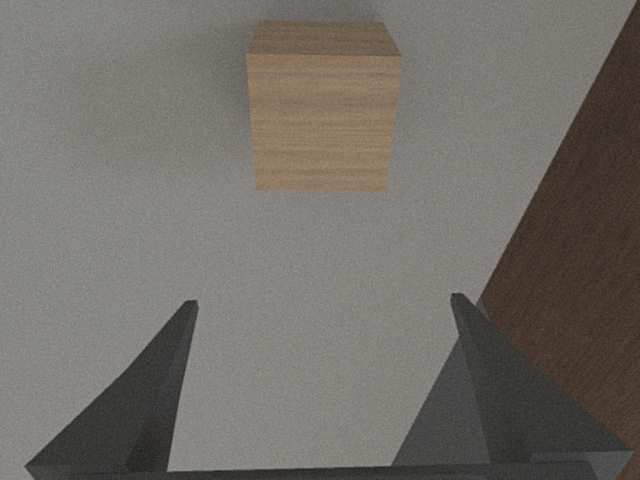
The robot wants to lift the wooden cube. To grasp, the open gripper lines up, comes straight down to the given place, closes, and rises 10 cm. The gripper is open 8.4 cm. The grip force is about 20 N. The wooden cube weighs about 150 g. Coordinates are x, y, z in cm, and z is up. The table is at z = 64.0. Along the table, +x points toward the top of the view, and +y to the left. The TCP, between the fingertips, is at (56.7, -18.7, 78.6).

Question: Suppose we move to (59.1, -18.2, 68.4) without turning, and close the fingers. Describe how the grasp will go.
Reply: It's held firmly, and lifts cleanly.
